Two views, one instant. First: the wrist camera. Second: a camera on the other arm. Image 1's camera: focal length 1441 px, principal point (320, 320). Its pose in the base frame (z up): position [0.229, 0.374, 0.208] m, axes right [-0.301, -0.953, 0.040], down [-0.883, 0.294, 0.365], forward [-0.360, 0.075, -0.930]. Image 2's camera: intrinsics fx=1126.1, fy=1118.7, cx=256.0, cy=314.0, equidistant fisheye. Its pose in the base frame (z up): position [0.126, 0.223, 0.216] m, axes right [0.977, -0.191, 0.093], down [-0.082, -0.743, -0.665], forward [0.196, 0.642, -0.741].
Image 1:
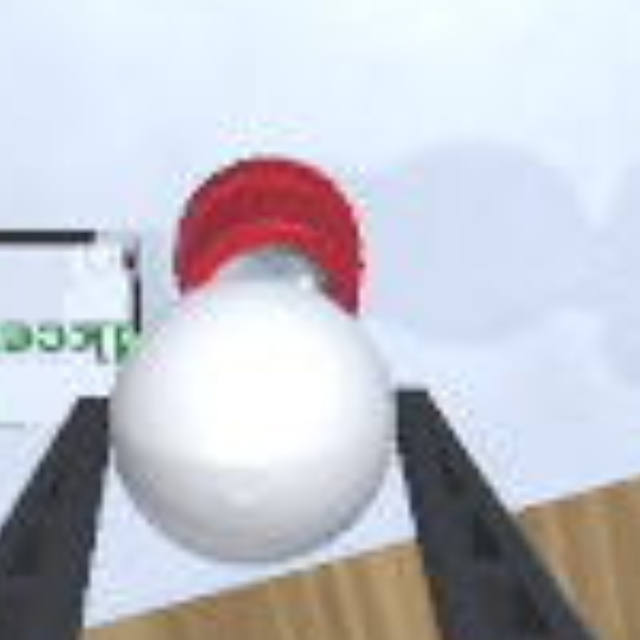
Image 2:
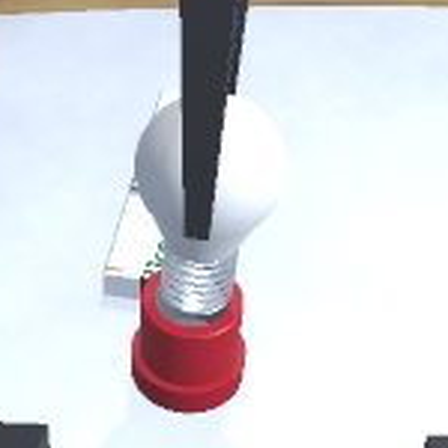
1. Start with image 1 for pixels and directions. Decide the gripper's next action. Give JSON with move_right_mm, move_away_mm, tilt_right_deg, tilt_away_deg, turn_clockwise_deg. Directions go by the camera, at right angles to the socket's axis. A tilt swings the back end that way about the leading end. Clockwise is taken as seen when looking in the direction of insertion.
{"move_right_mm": 0.6, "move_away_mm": 0.7, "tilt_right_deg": 2, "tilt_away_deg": 1, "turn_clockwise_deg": 0}
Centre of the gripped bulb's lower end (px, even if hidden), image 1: (264, 307)
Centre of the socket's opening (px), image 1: (269, 306)
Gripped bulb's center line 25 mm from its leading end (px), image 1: (257, 380)
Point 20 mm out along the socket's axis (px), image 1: (270, 365)
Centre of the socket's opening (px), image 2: (192, 298)
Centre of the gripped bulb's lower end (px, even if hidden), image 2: (196, 290)
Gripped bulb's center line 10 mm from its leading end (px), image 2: (199, 259)
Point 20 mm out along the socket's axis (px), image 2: (197, 236)
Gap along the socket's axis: 2.0 mm
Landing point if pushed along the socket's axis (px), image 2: (195, 296)
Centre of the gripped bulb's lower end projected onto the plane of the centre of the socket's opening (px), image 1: (264, 302)
